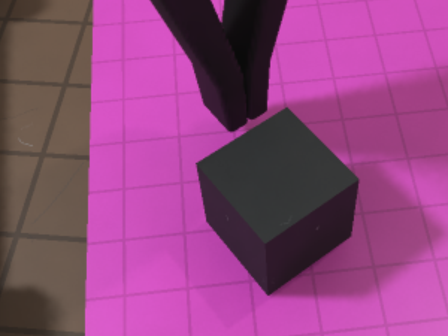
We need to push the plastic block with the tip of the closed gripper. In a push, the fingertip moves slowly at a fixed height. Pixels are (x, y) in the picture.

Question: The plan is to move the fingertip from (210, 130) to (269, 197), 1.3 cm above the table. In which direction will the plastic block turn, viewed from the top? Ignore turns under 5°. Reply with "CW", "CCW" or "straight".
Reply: straight
